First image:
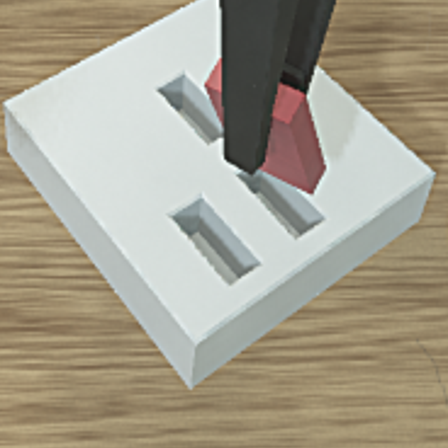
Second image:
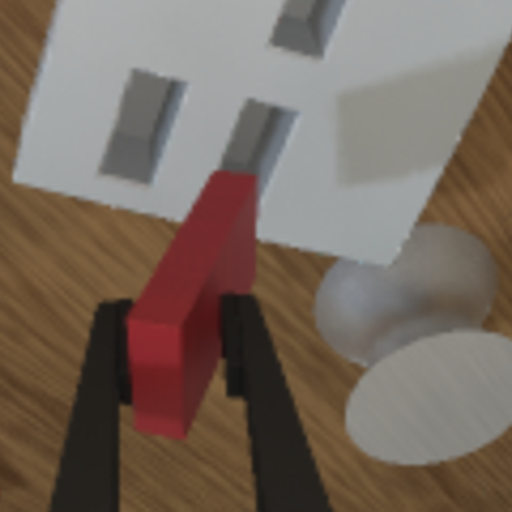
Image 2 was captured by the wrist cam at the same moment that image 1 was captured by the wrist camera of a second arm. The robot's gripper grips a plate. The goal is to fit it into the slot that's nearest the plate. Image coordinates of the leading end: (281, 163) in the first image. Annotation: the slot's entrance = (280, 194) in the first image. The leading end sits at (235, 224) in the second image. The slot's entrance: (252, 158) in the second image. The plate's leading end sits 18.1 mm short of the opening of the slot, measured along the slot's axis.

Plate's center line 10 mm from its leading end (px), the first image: (274, 146)
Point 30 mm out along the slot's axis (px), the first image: (296, 116)
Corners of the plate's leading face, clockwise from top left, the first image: (251, 132), (326, 168), (312, 196), (236, 158)
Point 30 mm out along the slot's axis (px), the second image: (273, 269)
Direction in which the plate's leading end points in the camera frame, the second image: [0.32, -0.40, 0.86]
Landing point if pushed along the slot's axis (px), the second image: (226, 161)
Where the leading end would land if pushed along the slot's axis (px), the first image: (272, 209)

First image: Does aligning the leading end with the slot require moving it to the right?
Yes

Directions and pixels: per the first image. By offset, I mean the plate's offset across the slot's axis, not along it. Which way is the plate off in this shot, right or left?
It's off to the left.

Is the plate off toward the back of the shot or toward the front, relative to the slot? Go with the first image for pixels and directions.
Toward the front

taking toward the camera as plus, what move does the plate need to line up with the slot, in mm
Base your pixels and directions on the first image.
-4.4 mm

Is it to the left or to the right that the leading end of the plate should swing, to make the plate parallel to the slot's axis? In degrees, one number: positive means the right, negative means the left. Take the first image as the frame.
-11.3

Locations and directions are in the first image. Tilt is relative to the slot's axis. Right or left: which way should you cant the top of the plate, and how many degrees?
Right, 11.3 degrees

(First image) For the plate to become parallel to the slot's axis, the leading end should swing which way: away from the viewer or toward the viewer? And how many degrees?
Toward, 17.1°

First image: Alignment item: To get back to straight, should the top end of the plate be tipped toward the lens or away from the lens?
The top end should be tipped 17.1° away from the lens.

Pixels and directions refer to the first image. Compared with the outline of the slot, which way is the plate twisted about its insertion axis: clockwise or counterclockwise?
It's twisted counterclockwise.

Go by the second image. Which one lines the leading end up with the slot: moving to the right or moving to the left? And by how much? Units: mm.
Right, 4.6 mm

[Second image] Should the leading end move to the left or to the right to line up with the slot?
Right
